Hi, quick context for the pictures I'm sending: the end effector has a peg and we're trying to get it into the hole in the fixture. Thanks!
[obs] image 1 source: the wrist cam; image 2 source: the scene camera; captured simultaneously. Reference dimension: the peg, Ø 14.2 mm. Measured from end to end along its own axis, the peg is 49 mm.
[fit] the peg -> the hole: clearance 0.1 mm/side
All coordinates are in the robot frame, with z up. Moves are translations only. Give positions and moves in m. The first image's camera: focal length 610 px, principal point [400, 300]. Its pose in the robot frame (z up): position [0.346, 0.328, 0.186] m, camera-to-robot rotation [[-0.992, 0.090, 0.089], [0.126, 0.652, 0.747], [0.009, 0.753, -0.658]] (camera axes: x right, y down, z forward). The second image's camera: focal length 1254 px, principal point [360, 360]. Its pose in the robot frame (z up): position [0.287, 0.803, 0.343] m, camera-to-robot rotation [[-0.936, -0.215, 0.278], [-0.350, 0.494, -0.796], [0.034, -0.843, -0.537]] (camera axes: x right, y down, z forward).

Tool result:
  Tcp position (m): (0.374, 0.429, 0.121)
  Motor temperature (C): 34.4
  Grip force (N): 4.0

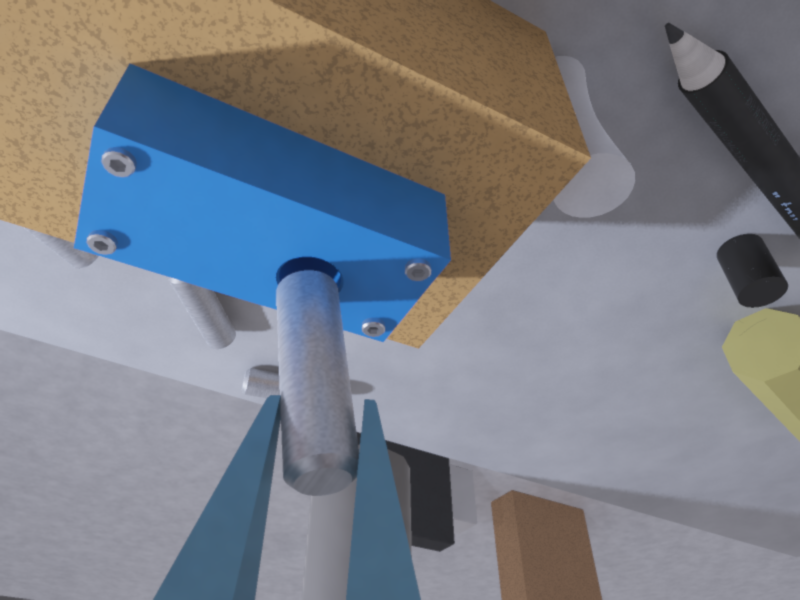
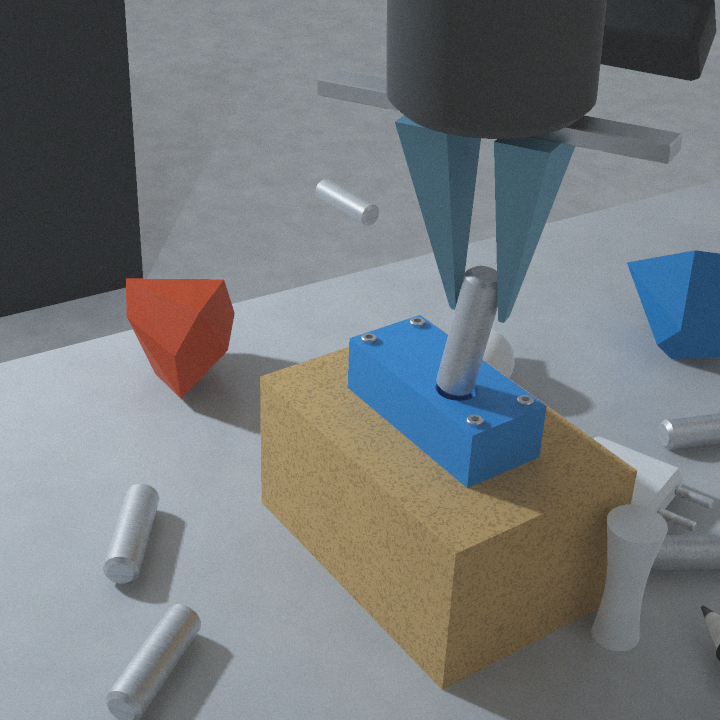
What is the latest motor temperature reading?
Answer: 34.4 C
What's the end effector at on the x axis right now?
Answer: 0.374
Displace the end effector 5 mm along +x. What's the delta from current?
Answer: (0.005, 0.000, 0.000)
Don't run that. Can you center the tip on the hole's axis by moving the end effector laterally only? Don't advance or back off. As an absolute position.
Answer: (0.373, 0.428, 0.121)
